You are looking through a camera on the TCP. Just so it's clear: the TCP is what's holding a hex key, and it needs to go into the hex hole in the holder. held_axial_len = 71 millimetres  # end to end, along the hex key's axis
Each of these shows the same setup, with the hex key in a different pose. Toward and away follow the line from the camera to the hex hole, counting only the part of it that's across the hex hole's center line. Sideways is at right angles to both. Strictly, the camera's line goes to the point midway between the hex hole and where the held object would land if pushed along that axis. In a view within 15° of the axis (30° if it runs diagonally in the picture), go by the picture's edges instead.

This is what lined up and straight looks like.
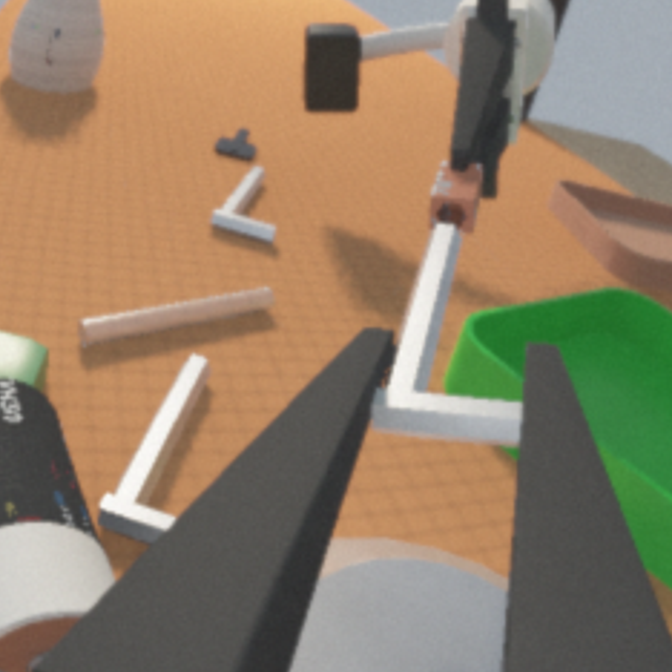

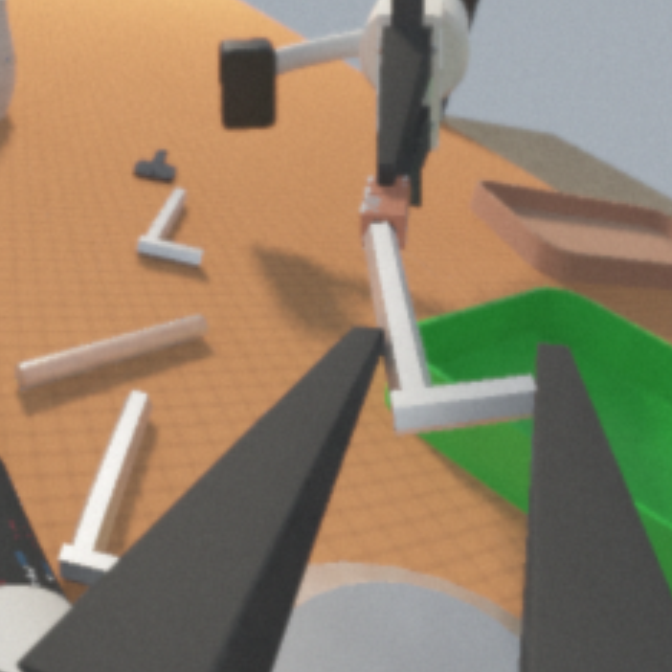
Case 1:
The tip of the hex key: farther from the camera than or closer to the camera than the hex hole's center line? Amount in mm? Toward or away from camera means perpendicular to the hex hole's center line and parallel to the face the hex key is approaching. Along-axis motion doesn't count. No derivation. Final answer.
3 mm closer

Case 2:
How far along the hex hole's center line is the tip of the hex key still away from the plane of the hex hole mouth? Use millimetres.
8 mm

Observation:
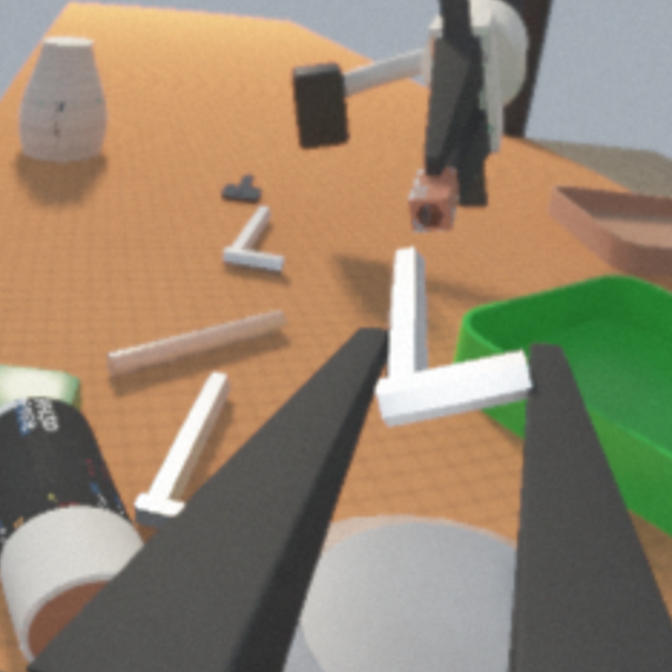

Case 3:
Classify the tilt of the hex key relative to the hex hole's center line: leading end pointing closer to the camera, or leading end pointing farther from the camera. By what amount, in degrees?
10.1° farther

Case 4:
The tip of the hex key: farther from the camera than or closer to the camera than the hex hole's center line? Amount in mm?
0 mm

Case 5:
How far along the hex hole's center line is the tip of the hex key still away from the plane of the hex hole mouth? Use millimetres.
29 mm

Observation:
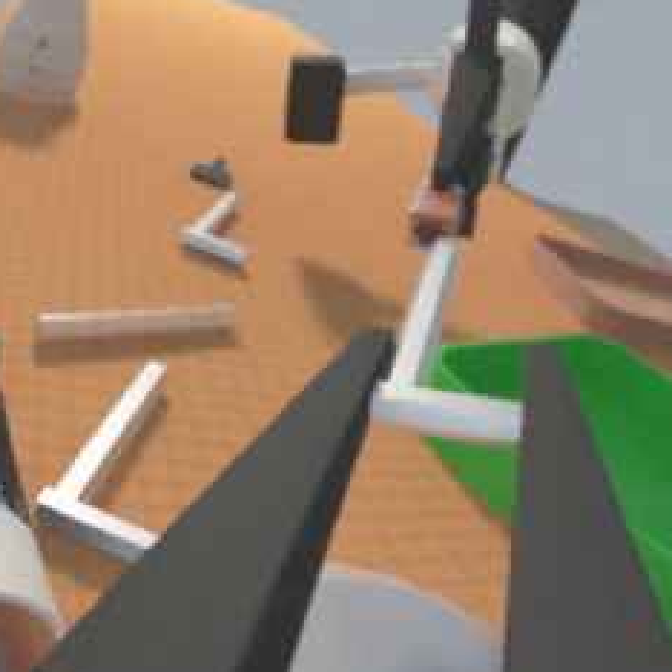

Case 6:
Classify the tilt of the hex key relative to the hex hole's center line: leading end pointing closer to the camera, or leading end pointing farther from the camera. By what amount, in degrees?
1.2° closer

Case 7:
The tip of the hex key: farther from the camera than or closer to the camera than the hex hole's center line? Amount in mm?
2 mm farther

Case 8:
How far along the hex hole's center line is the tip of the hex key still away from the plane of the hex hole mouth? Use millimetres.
3 mm

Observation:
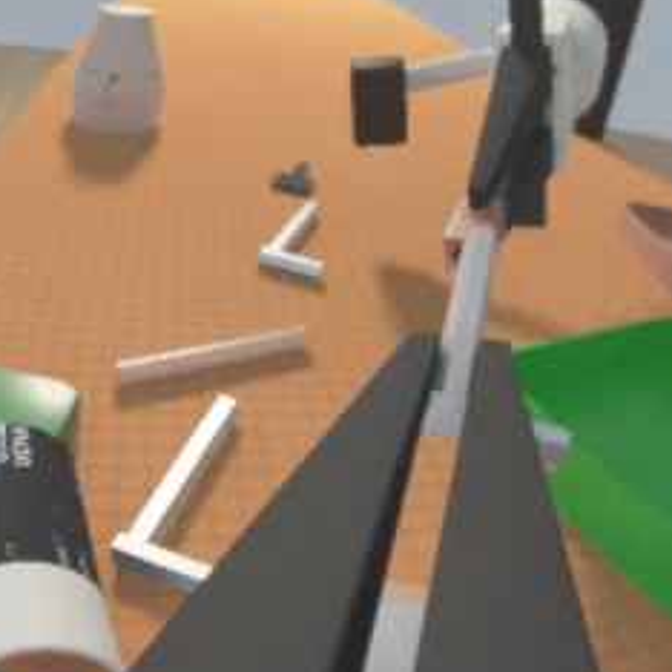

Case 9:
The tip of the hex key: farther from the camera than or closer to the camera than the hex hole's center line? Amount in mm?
8 mm closer

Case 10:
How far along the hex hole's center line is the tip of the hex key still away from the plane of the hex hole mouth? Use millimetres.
2 mm

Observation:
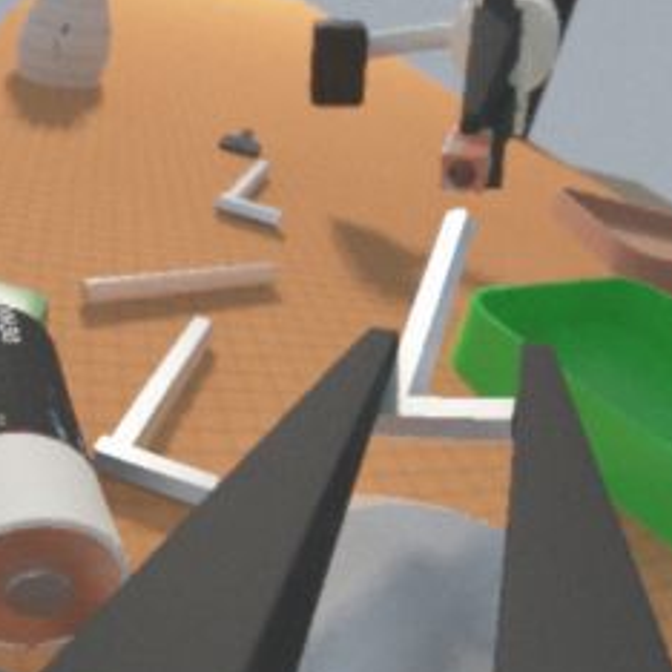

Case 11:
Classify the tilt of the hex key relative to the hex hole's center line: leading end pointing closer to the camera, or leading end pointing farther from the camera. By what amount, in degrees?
9.4° closer

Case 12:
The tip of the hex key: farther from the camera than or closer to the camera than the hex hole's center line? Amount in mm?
6 mm farther

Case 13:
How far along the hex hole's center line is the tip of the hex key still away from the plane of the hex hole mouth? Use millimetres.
17 mm
